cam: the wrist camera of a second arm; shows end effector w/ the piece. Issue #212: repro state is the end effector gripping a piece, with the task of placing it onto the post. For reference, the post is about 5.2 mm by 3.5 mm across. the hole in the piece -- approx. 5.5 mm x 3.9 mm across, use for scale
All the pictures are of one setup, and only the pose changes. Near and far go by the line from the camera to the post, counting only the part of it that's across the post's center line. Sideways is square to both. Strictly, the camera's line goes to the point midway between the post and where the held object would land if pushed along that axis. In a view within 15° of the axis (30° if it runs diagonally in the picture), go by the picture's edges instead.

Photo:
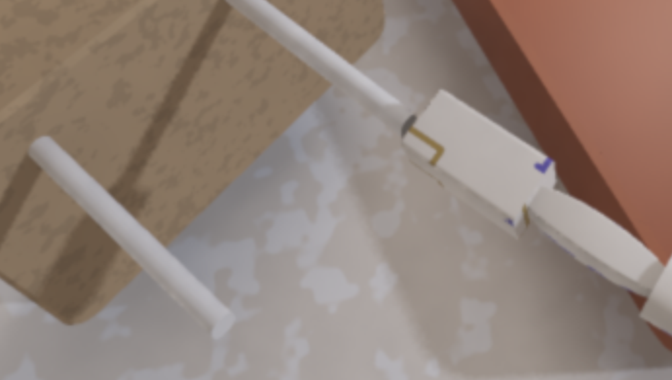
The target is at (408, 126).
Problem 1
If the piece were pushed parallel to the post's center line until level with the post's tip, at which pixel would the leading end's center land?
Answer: (414, 118)

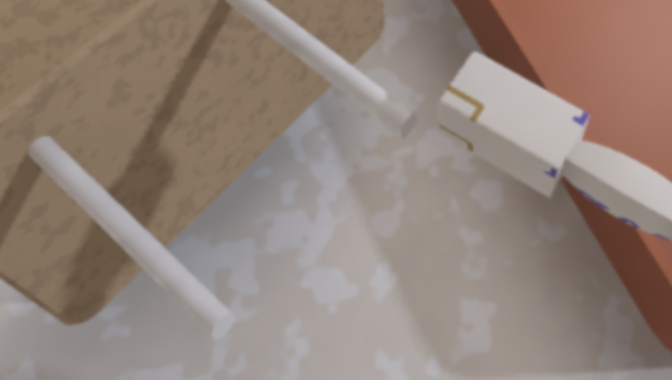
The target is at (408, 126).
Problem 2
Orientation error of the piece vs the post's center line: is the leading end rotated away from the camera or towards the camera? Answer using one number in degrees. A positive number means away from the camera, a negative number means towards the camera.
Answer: -5
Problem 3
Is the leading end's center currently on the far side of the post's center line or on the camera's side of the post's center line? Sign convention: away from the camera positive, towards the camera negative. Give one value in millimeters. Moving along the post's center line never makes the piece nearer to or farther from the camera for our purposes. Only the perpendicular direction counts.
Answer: 0.7
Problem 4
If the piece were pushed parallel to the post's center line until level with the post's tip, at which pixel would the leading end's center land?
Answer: (442, 82)

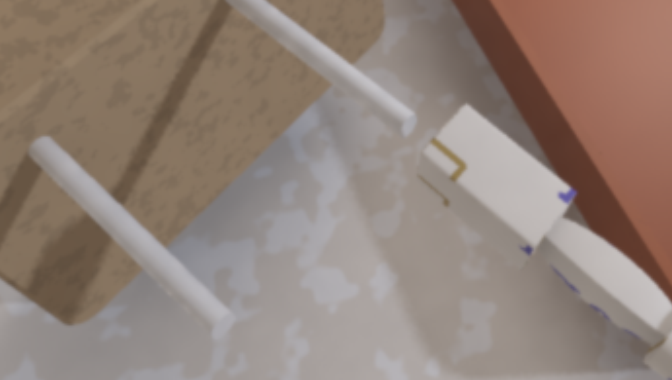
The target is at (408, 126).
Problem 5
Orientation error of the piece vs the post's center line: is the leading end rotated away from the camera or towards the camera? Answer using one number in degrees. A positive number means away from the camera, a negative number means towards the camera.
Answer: -6
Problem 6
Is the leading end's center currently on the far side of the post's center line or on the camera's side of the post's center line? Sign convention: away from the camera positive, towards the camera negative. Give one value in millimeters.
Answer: -3.9
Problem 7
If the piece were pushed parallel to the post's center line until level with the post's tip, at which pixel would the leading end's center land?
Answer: (405, 116)

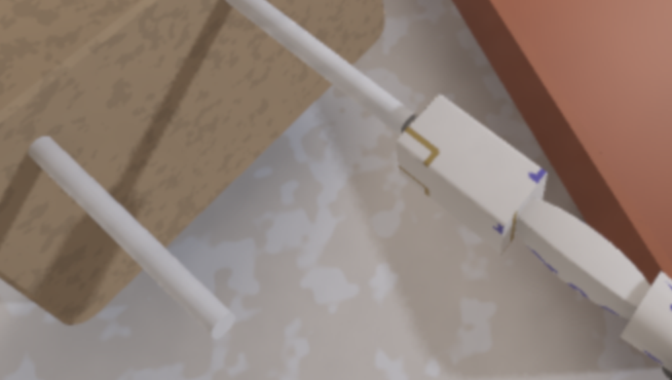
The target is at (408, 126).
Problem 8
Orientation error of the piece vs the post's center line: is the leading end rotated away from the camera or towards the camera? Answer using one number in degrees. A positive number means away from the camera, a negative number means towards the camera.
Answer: 0
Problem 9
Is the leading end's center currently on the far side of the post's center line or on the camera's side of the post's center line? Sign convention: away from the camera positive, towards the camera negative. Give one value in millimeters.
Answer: 0.0
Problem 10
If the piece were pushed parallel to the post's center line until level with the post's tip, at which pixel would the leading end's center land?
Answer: (408, 126)

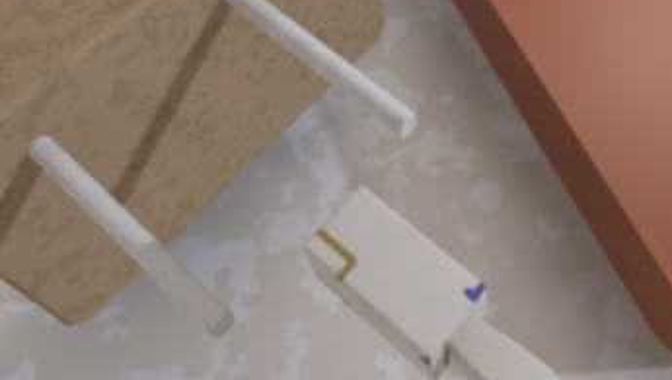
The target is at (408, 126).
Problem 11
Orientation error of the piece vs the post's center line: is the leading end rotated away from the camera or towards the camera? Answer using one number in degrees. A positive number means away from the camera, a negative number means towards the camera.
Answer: 0
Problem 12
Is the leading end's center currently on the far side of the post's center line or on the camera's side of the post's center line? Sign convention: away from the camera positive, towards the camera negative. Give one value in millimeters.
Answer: -17.0
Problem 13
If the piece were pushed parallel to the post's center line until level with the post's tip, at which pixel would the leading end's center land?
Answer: (298, 197)
